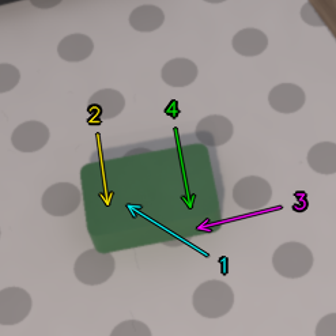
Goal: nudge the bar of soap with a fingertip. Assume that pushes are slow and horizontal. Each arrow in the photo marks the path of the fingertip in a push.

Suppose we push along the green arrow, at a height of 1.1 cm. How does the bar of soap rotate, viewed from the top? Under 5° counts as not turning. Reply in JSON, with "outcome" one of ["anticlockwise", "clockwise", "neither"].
{"outcome": "clockwise"}
